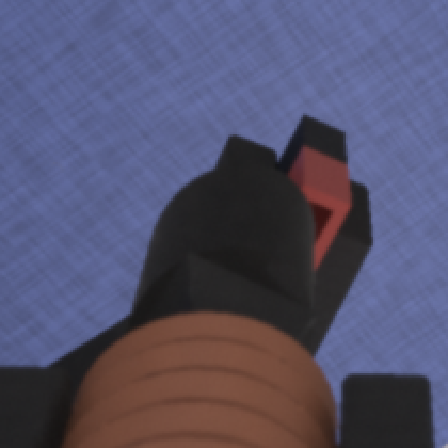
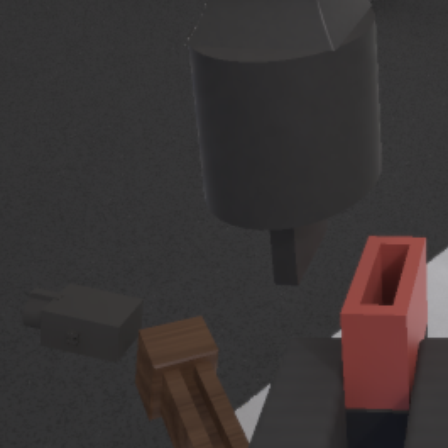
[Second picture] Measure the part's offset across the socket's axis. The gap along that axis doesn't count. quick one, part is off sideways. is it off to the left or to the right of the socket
to the left
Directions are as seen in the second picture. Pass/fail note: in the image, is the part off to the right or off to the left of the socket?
Off to the left
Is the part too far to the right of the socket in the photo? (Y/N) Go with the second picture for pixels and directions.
N
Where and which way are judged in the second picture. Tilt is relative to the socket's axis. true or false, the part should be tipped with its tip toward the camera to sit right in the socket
true
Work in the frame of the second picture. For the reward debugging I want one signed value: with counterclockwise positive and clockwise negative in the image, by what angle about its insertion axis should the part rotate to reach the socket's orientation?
3°
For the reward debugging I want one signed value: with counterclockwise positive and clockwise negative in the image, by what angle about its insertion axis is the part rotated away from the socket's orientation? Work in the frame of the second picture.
-3°
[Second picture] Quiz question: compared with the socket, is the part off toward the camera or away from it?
Away from it
